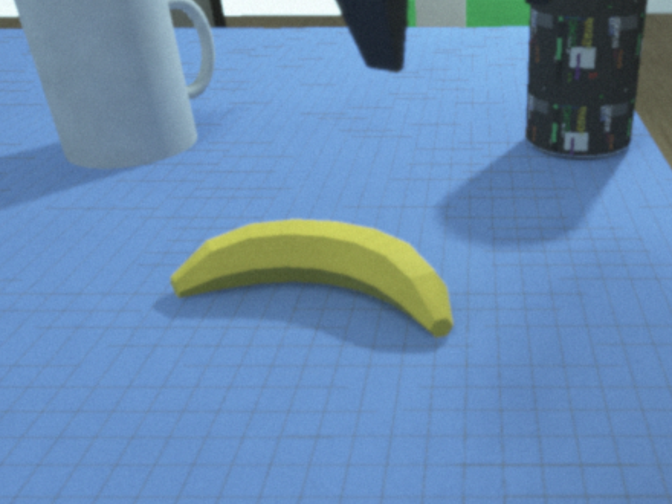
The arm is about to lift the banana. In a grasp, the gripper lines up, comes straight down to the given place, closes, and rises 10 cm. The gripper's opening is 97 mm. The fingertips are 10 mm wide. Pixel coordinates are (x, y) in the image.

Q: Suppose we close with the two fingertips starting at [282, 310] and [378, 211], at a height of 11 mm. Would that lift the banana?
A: Yes
